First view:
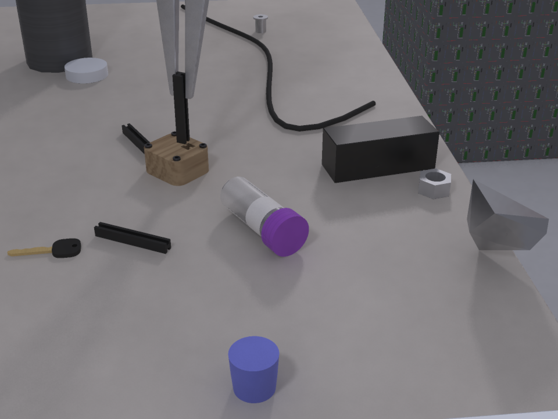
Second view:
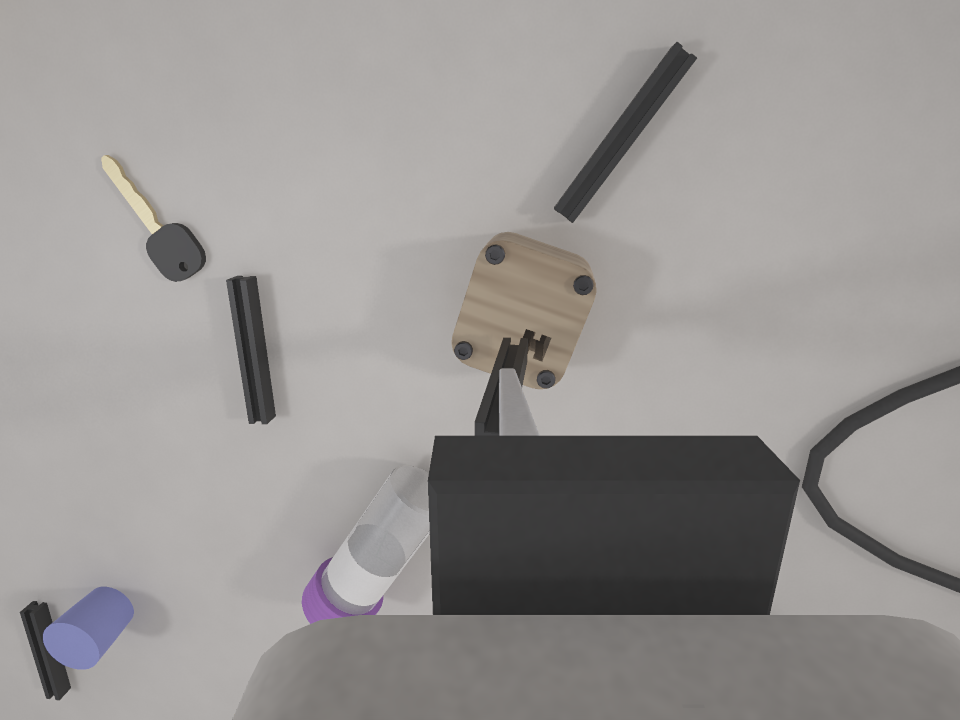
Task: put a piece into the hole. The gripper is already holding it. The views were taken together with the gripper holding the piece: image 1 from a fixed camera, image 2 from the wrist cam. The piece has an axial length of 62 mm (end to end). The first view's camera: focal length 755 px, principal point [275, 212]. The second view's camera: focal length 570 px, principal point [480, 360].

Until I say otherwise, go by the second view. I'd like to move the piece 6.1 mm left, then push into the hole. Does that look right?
Not yet. That move goes the wrong way. Roll the piece 18° clockwise, as seen from its tail end. Move the piece 6.1 mm right. Then slide it straight in.
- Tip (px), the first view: [183, 141]
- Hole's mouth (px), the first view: [188, 146]
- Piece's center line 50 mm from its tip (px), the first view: [180, 87]
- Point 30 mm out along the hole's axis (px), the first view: [185, 114]
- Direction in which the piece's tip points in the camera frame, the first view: [-0.02, 0.83, 0.56]
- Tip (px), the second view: [515, 349]
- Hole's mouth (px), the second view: [534, 345]
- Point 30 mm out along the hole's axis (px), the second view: [530, 376]
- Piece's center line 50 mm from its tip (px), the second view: [497, 415]
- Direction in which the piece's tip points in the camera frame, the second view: [0.15, -0.36, 0.92]
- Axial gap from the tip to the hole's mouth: 7.4 mm
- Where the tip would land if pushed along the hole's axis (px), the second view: [517, 342]
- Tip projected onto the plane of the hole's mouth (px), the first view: [183, 149]

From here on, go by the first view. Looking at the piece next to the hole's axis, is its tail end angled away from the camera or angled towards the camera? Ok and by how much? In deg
Towards, 2°
